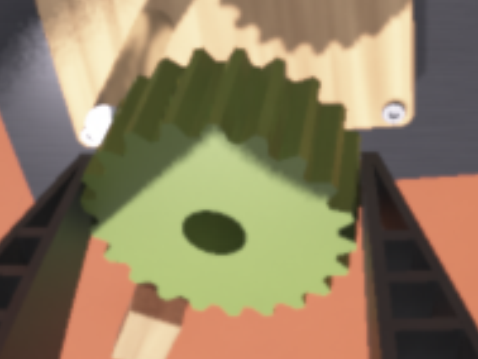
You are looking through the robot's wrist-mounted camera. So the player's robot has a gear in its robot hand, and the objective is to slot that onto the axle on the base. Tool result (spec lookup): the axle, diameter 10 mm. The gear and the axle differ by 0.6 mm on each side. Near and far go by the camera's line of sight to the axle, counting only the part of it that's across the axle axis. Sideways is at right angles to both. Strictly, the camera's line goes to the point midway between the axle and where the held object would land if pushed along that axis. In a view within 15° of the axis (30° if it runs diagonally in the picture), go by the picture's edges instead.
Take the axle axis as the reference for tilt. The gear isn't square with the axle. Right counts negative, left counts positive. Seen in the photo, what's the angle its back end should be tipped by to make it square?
-4°

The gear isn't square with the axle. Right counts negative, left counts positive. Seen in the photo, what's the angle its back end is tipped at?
4°

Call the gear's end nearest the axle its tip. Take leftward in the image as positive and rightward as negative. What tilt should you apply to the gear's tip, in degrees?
4°

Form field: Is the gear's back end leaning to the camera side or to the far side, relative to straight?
The back end leans 7° to the far side.

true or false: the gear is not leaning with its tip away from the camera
true

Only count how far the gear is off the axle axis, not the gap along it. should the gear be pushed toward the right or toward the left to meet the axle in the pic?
toward the left
